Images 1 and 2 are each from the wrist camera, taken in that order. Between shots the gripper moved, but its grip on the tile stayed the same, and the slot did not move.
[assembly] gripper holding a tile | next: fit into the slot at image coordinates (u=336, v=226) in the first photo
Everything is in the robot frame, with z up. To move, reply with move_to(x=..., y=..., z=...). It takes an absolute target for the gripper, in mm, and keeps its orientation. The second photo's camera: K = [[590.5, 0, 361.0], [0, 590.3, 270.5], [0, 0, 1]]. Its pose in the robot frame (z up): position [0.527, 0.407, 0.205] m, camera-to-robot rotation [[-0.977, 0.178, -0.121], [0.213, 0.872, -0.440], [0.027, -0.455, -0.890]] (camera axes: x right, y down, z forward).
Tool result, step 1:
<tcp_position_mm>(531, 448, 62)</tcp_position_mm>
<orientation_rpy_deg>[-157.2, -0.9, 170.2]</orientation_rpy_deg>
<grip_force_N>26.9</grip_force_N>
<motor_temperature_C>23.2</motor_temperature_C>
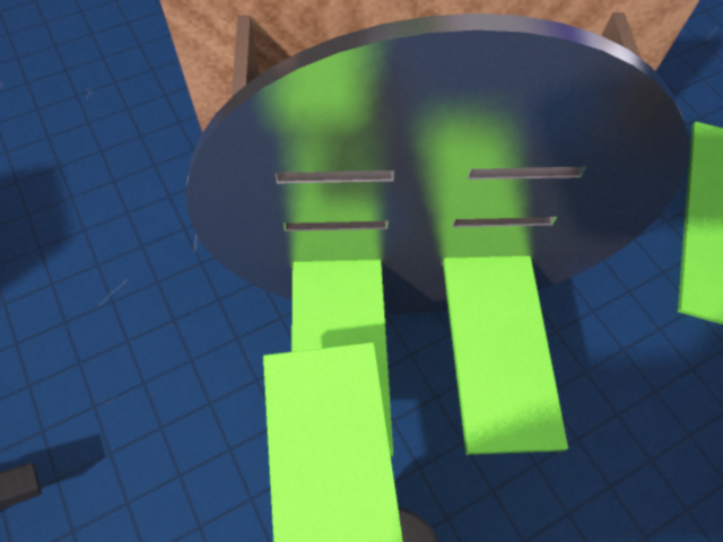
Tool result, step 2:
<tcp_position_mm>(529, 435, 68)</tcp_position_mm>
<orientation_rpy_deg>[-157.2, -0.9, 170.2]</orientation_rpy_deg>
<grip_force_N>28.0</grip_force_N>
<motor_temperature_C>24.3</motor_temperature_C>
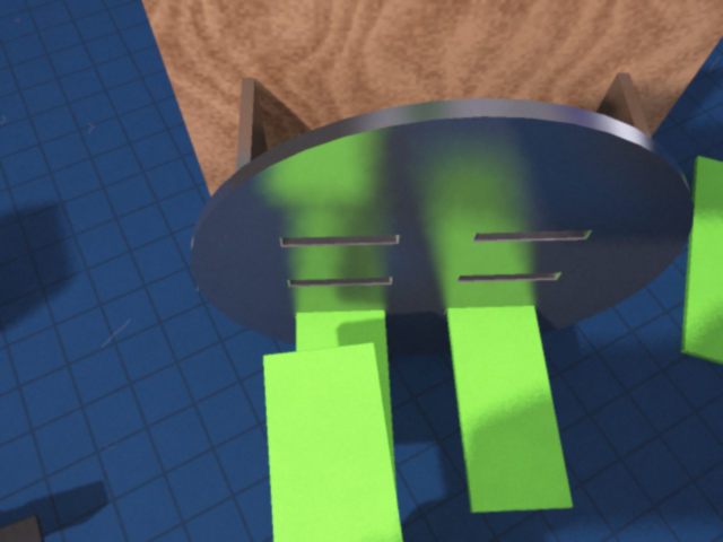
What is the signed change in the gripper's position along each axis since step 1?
(-2, -13, 6)
